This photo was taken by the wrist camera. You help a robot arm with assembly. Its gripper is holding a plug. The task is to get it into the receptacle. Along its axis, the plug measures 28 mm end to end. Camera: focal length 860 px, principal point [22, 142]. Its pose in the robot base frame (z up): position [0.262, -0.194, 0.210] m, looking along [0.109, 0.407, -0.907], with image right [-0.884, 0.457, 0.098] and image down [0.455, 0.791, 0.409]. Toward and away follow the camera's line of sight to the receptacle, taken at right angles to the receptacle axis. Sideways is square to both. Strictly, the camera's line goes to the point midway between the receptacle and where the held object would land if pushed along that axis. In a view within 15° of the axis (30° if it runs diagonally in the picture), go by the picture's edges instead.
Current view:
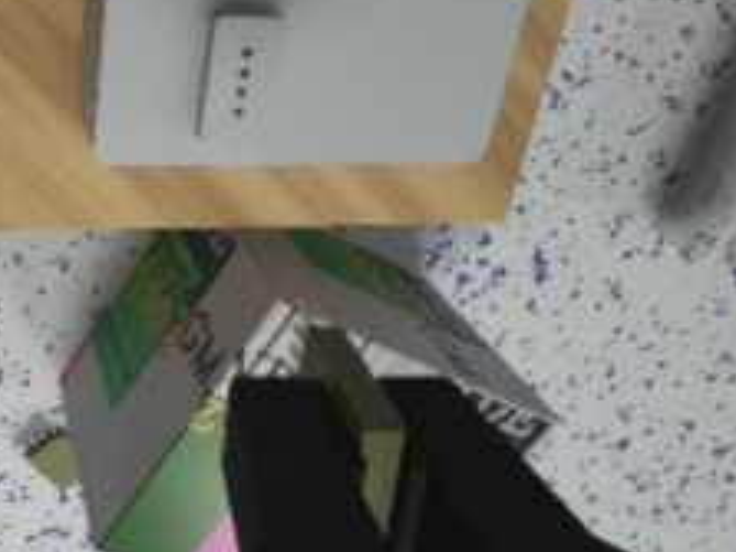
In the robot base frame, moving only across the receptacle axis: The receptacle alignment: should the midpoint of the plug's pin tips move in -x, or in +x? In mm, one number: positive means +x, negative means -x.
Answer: -13.6

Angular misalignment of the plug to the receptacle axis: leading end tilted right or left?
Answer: Right

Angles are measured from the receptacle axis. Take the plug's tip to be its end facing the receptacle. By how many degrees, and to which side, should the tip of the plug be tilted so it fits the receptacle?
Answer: 2° to the left

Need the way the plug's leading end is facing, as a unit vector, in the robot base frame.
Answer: [-0.05, 0.11, -0.99]

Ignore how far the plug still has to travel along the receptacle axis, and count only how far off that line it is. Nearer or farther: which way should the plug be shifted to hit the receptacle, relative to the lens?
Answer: Nearer

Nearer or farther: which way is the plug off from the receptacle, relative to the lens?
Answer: Farther

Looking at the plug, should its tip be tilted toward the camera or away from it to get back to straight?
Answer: toward

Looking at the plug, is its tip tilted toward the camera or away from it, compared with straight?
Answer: away

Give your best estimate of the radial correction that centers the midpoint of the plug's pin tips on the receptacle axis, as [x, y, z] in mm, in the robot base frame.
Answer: [-13.6, -17.6, 0.0]

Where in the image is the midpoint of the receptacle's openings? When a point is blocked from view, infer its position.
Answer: [243, 82]

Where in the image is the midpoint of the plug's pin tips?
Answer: [294, 336]

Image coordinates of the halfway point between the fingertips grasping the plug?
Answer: [333, 423]

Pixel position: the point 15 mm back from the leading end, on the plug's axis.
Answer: [332, 406]

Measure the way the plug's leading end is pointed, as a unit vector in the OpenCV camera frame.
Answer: [0.00, -0.34, 0.94]

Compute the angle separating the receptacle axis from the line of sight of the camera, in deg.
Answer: 28

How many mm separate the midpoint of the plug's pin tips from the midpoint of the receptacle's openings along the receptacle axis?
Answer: 40.0 mm

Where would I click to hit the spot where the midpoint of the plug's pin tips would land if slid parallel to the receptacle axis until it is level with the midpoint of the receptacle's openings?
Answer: [208, 199]
